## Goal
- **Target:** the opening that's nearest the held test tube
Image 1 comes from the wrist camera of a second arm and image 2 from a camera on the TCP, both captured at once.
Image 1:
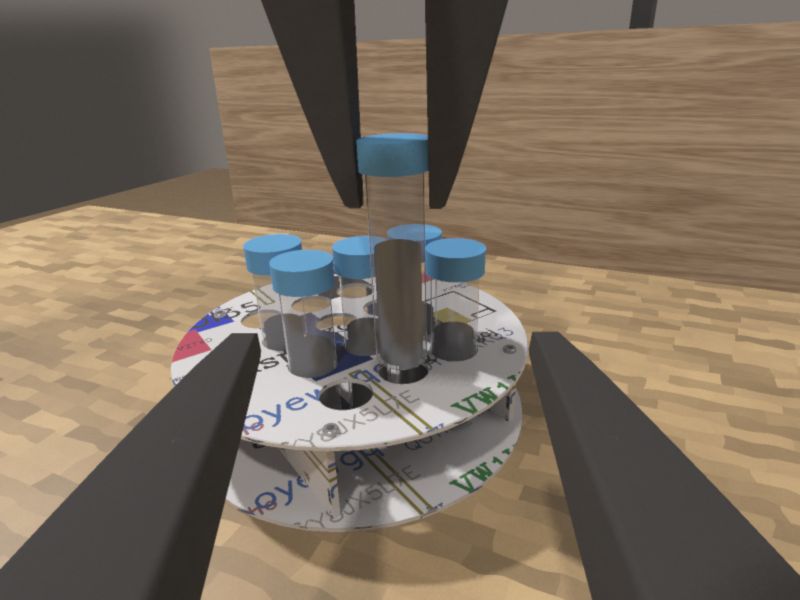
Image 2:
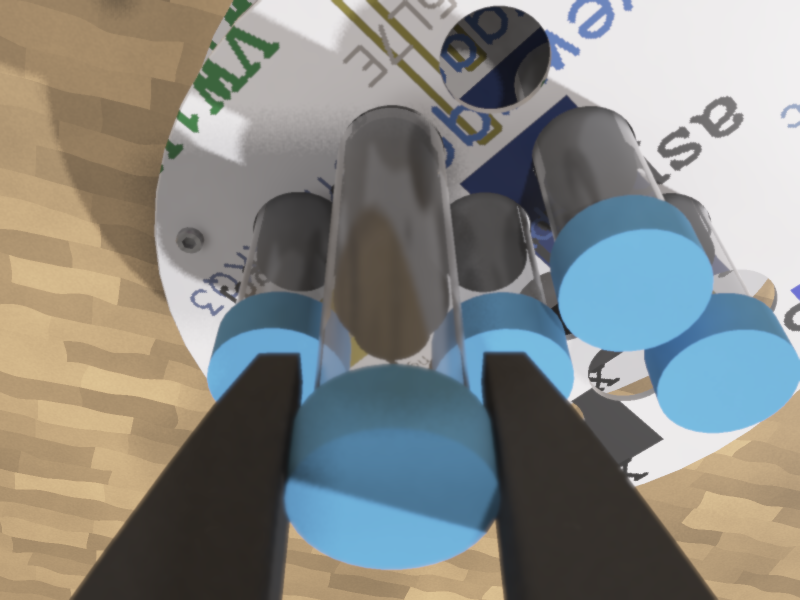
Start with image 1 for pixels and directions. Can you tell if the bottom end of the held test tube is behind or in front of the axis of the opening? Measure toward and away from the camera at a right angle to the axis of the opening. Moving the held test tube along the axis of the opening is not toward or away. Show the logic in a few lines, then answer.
Image 1: tip at (401,357), opening at (403,369)
Image 2: tip at (390,154), opening at (392,153)
Let g be the gap along the axis, d the offset away from image 1's camera, and s the offset to the right in image 1
s ≈ -0.5 mm
In image 1 it looks 4.8 mm out along the axis: 0.84 g + 0.54 d = 4.8
In image 2 it looks 0.2 mm out along the axis: 0.46 g + 0.87 d + 0.16 s = 0.2
Solving: g = 8.3 mm, d = -4.1 mm
Answer: In front
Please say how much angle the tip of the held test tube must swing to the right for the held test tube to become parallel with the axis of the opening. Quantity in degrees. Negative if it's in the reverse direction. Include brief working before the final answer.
Tip at (401,357)
50 mm back along its center line: (396,235)
If it were straight, that would be at (398,235)
The difference has a component of 1.3 px to the left
At about 2.83 px/mm, that's 1.3 / 2.83 = 0.5 mm
Its rear end leans asin(0.5 / 50) = 1° that way, so its tip points to the right
Answer: -1
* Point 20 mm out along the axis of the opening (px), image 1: (402,326)
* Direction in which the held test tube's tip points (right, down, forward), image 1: [0.04, 0.91, 0.42]
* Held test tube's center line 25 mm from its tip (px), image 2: (391,225)
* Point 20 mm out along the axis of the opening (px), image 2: (391,205)
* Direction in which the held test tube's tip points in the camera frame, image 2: [-0.01, -0.60, 0.80]
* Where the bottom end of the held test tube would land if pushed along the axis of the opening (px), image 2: (391,135)
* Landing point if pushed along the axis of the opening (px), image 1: (402,375)
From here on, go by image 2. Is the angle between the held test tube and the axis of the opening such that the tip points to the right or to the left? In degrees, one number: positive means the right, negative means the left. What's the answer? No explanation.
0
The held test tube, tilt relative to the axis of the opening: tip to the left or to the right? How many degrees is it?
0°
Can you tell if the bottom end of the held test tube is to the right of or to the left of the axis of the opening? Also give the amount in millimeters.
0.2 mm left
